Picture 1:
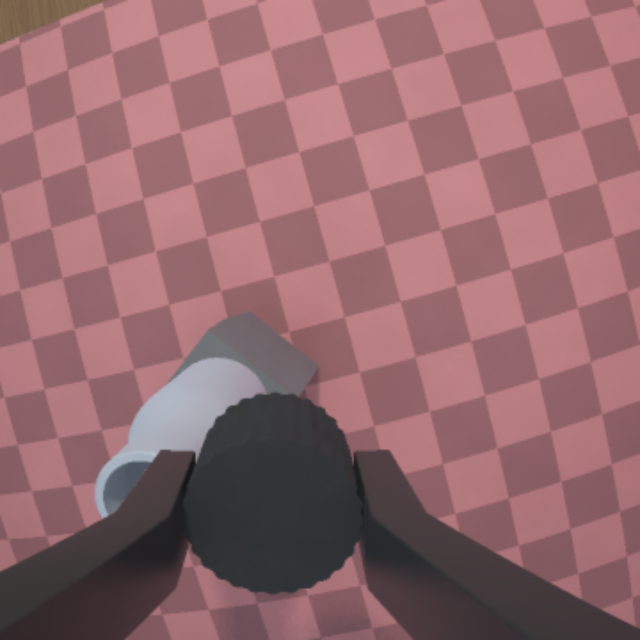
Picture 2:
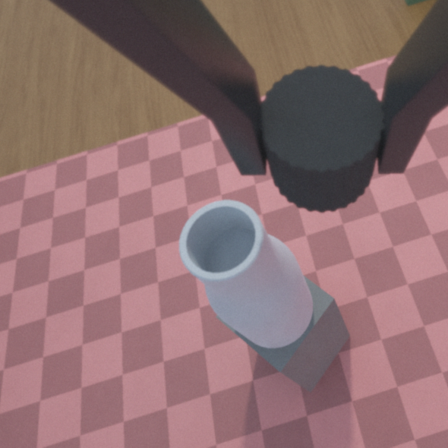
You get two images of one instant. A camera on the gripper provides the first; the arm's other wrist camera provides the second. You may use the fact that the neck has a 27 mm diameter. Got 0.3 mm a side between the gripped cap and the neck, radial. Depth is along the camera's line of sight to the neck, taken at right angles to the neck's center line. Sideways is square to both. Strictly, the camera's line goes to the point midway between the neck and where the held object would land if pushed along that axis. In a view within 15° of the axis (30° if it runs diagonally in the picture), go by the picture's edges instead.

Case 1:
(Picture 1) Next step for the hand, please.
Swing the gripped cap's rear end 5 deg to the left, pivoting on its leading end. Move the gripped cap 21 mm to the left and 31 mm further from the camera. Then push it straight on.
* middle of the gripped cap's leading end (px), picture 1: (275, 462)
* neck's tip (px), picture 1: (145, 503)
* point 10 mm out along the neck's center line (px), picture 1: (133, 519)
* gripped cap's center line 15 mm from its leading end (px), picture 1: (274, 492)
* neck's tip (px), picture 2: (220, 238)
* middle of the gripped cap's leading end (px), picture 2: (321, 164)
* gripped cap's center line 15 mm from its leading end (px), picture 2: (321, 139)
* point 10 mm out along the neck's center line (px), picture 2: (211, 226)
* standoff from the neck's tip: 13 mm
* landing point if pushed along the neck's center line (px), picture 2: (325, 184)
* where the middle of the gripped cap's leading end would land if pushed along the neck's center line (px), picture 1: (281, 443)
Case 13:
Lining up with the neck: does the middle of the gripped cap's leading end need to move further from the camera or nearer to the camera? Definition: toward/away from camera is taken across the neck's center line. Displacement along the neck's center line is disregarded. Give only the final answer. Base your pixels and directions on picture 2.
nearer
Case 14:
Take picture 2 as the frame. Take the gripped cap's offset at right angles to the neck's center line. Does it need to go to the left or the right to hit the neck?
left
